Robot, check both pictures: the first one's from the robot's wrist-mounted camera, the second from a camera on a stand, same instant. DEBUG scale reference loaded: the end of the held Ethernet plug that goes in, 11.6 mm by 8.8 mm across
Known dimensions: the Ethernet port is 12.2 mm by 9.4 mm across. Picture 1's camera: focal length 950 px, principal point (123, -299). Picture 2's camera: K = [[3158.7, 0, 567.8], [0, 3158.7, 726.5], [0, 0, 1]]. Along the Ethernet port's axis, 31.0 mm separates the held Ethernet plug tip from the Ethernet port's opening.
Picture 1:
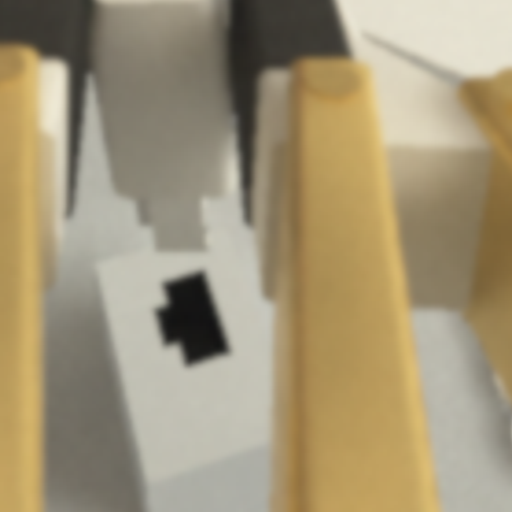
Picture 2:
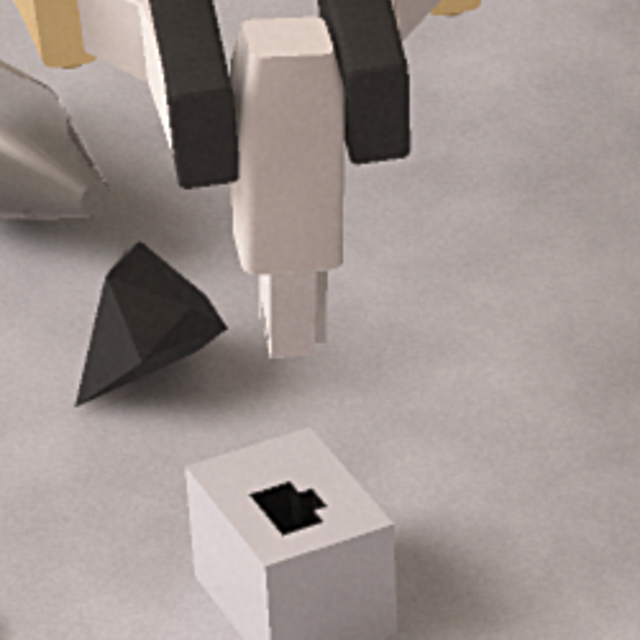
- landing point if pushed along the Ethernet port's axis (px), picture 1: (183, 321)
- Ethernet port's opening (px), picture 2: (286, 508)
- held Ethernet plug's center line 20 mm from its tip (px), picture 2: (287, 219)
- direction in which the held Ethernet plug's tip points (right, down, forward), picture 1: [0.10, 0.82, 0.56]
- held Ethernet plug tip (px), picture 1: (181, 207)

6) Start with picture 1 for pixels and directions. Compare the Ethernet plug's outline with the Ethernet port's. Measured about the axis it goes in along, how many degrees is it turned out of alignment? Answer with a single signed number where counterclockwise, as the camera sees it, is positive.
-17.4 degrees

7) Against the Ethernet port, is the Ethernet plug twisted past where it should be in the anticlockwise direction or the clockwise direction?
clockwise
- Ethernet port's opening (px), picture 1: (195, 316)
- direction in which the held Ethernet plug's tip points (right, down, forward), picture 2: [-0.06, 0.77, 0.63]
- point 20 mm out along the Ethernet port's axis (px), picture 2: (279, 402)
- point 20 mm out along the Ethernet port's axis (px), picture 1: (195, 246)

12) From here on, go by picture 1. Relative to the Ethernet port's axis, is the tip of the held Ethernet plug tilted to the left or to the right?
right
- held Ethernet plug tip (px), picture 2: (287, 337)
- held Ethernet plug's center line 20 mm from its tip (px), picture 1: (171, 119)
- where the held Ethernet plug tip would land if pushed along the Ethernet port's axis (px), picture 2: (297, 503)
